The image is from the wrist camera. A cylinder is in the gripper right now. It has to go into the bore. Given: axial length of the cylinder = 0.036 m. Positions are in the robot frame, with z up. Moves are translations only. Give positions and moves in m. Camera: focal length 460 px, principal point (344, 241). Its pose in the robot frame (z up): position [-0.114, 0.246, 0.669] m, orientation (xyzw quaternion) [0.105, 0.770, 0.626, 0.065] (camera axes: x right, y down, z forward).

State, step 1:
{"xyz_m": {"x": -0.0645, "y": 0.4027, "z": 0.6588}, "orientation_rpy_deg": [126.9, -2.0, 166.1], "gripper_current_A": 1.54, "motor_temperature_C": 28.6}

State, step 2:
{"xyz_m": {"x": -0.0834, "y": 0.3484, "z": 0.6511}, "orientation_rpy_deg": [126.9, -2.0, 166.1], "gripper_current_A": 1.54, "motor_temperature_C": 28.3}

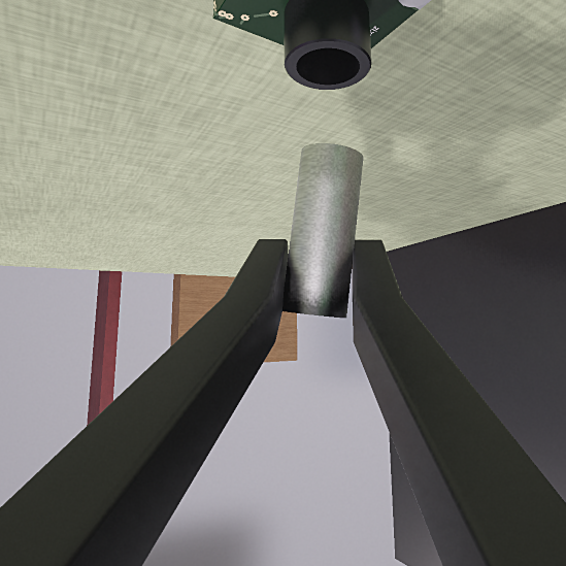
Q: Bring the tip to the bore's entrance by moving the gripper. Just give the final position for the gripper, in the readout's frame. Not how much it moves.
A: {"x": -0.0827, "y": 0.3492, "z": 0.6282}
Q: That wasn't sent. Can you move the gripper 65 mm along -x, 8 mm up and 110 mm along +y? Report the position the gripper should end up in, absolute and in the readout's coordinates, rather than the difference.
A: {"x": -0.1484, "y": 0.4584, "z": 0.6591}
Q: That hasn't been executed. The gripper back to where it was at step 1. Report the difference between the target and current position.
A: {"x": 0.0189, "y": 0.0543, "z": 0.0077}
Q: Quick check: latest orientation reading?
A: [126.9, -2.0, 166.1]
